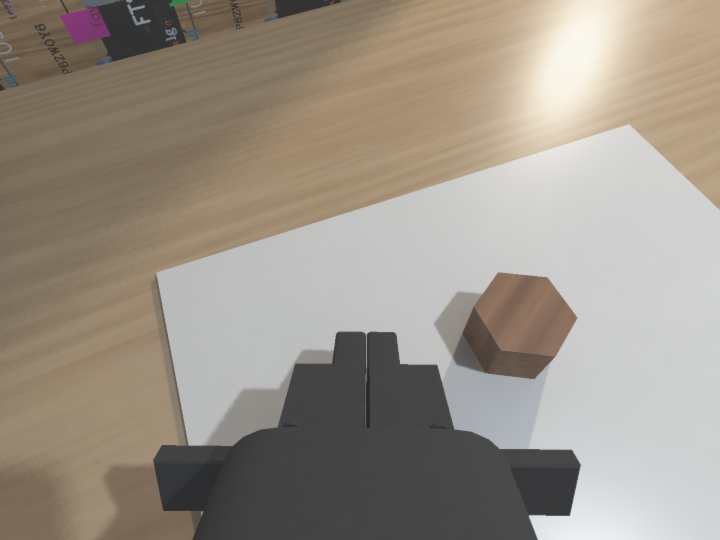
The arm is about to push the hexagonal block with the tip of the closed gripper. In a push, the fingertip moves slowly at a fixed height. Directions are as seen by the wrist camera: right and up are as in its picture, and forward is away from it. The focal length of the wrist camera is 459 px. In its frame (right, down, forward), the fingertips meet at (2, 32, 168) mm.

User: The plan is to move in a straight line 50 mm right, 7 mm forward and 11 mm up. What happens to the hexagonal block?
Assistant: It slides along with almost no turn.
